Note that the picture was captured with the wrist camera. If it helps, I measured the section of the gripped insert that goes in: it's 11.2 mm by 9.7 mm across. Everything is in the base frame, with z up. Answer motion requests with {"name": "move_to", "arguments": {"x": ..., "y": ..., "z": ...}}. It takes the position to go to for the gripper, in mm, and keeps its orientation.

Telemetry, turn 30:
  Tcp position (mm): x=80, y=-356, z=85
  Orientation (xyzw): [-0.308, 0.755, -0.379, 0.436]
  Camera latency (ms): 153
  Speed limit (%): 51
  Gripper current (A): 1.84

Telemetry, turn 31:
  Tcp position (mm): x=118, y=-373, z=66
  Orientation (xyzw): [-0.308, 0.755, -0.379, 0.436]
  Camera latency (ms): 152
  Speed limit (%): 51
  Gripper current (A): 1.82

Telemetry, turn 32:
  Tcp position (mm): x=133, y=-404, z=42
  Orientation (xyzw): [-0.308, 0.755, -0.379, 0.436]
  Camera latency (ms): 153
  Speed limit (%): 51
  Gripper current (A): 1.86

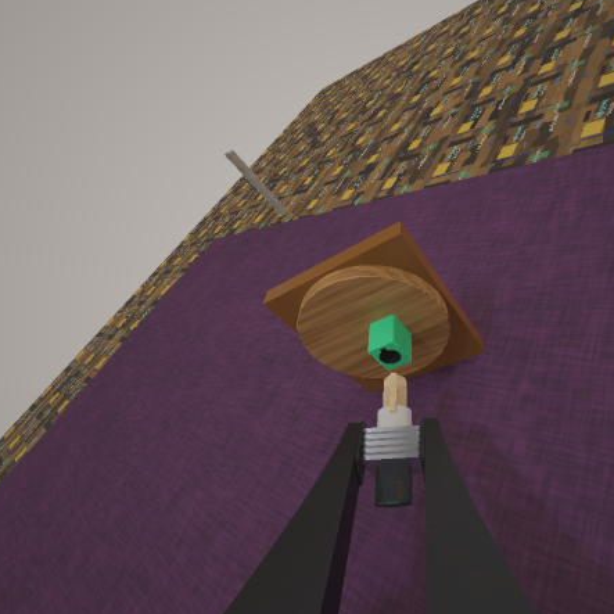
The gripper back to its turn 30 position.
{"name": "move_to", "arguments": {"x": 80, "y": -356, "z": 85}}
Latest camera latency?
153 ms
